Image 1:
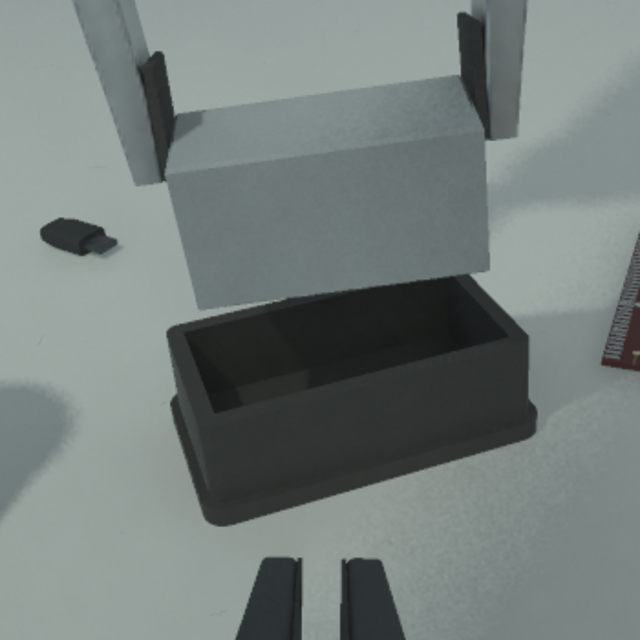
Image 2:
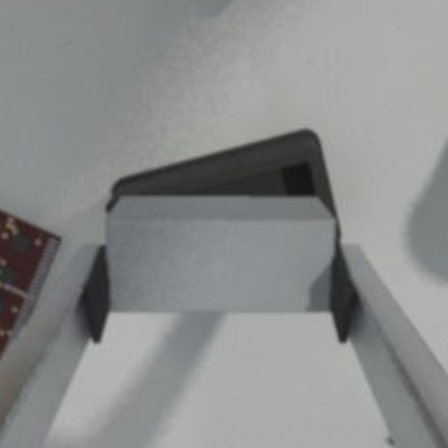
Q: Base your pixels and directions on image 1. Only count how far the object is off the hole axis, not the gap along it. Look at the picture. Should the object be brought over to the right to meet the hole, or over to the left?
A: left
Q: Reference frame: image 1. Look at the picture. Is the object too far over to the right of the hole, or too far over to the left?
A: right
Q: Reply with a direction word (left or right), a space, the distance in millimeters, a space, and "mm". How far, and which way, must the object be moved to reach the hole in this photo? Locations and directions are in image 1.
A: left 0.8 mm
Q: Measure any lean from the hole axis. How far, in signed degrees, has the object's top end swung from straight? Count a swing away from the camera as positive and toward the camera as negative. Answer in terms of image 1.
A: -5°
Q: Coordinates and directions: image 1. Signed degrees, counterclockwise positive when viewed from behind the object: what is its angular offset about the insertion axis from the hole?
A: -16
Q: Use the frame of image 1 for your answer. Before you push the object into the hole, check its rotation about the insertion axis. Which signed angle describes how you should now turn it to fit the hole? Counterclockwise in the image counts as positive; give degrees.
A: +16°
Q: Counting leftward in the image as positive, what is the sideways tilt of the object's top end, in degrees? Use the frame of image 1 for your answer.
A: 3°
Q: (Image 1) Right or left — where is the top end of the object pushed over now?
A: It is pushed over to the left.
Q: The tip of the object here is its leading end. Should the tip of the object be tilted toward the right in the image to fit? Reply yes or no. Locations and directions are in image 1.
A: no
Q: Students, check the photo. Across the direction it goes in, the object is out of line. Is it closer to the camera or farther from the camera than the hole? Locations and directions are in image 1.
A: Closer
